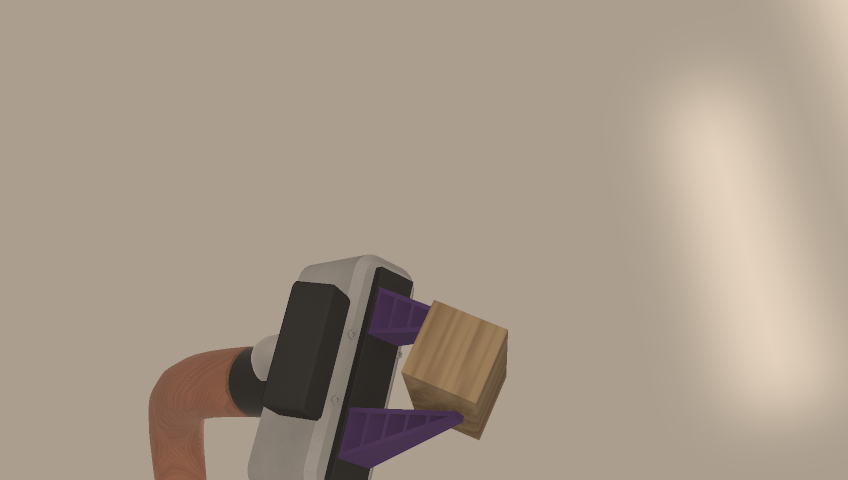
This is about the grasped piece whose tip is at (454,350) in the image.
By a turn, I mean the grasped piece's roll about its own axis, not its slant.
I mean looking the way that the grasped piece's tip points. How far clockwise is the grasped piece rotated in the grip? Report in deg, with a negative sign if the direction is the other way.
-12
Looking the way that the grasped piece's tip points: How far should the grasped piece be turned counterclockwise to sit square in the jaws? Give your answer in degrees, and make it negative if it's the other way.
-12
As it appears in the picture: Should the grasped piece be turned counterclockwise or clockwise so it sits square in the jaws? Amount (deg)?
Counterclockwise, 12°
